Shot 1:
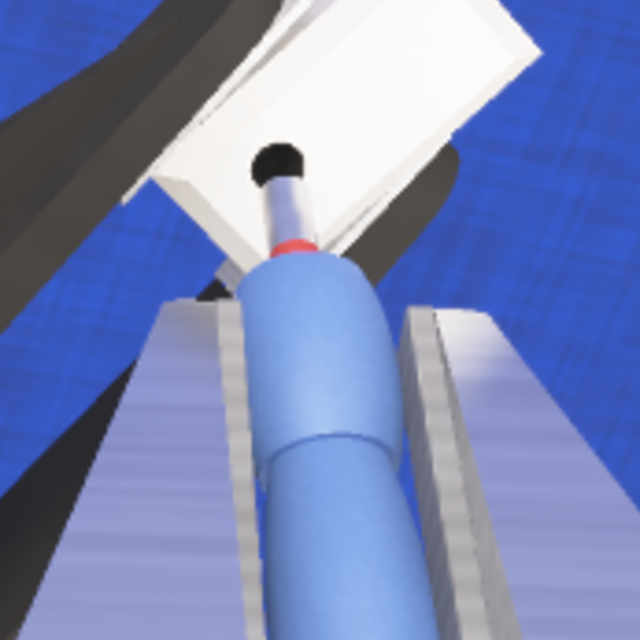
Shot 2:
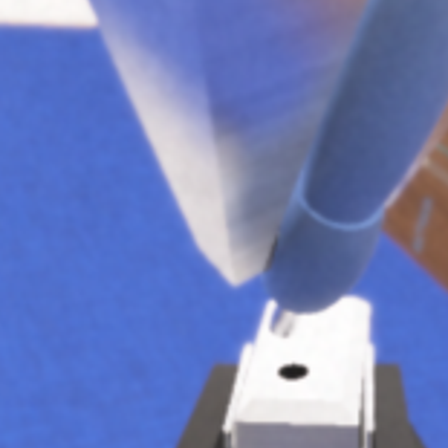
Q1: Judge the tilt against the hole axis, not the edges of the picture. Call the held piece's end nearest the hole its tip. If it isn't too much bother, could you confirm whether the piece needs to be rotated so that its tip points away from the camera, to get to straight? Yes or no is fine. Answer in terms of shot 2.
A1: No

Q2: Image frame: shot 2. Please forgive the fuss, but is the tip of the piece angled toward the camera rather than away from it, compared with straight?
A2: No

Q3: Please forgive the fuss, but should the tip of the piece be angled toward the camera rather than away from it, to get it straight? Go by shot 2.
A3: Yes

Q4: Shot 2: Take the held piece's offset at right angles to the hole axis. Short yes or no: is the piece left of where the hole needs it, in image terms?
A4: Yes

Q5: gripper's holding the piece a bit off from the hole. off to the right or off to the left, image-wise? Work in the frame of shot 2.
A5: to the left

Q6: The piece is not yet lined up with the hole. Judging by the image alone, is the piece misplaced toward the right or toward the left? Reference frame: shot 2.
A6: Toward the left

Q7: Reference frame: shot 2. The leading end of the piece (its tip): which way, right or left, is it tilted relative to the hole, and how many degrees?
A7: Left, 15°
